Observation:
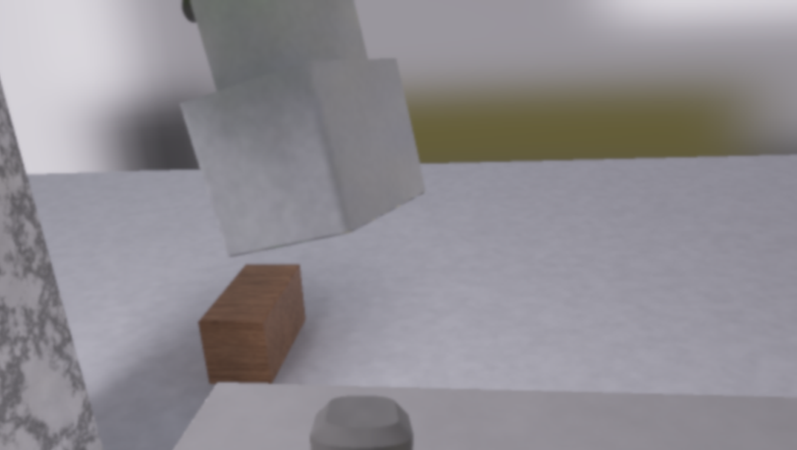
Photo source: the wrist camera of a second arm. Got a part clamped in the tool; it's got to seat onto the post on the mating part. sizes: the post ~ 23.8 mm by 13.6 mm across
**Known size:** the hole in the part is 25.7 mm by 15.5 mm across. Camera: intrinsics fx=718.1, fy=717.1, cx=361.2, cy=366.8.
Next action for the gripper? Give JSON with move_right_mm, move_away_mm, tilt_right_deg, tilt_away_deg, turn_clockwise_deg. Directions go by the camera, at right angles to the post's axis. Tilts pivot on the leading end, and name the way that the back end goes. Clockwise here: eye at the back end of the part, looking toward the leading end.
{"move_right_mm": 3.7, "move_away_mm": -1.9, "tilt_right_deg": 14, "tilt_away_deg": 8, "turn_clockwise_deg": -24}

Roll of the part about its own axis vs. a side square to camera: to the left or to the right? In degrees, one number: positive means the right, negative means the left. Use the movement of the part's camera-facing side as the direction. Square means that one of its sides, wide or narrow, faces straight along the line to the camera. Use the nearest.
-27
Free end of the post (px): (362, 409)
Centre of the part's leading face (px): (334, 222)
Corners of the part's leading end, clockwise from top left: (224, 259), (322, 214), (428, 191), (351, 233)
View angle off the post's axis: 77°

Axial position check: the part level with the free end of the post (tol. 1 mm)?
No
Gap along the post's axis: 26 mm
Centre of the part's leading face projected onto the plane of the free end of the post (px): (335, 406)
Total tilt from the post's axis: 17°
